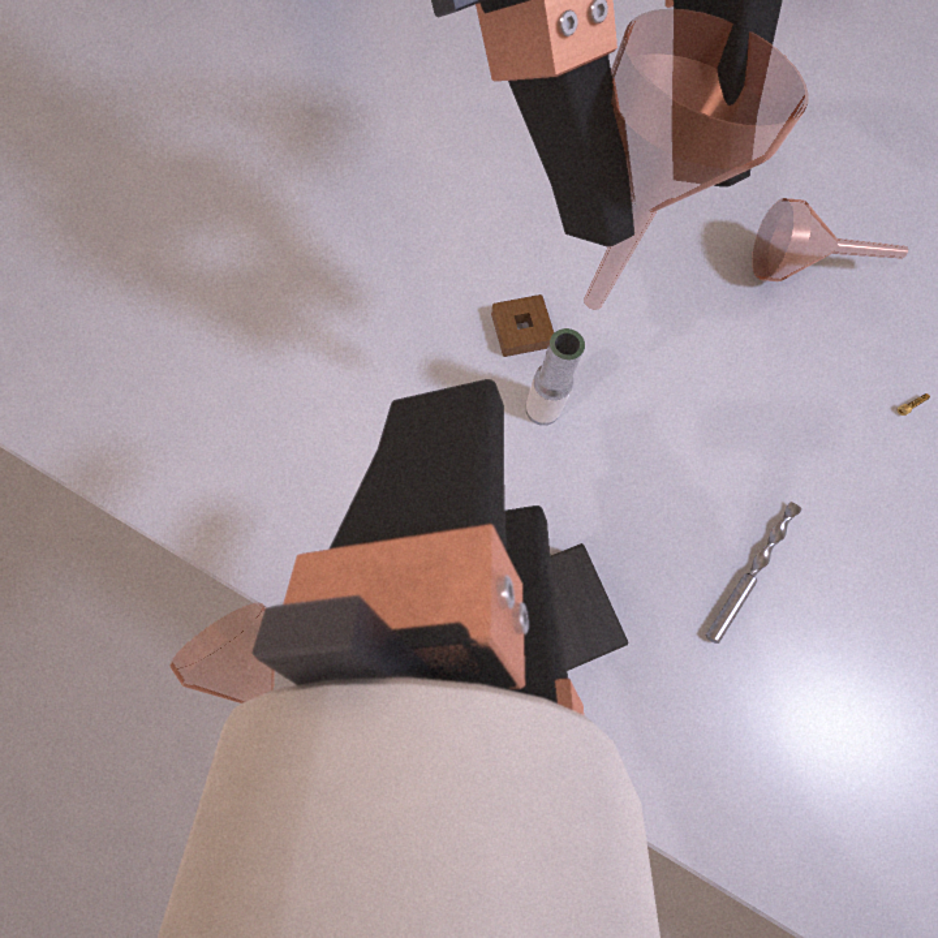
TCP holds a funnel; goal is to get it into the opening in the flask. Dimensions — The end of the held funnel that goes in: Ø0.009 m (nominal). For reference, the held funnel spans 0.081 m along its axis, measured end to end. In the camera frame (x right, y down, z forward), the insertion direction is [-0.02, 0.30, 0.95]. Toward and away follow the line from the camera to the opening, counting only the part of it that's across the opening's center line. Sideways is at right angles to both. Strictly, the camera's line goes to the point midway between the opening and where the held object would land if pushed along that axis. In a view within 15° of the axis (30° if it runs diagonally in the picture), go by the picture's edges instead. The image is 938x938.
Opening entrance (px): (567, 344)
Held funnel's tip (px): (592, 302)
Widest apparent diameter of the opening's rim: 25 px
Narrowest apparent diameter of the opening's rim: 22 px
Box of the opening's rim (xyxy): [555, 333, 579, 355]
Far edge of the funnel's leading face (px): (595, 295)
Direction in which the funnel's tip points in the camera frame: [-0.16, 0.43, 0.89]
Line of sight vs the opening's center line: 32 degrees
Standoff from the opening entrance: 50 mm
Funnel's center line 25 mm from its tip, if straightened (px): (611, 257)
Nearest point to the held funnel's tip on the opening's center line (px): (593, 274)
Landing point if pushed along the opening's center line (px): (566, 367)
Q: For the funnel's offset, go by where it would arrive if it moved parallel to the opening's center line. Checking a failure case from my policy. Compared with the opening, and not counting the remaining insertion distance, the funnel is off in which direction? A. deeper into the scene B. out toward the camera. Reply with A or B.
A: B
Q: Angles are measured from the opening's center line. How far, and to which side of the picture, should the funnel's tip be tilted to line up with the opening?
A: 4° to the right
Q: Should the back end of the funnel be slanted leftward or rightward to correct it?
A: It should be slanted leftward.
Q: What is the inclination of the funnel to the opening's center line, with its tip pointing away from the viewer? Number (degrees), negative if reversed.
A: -11
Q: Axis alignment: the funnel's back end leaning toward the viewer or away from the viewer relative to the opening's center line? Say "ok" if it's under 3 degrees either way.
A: Away
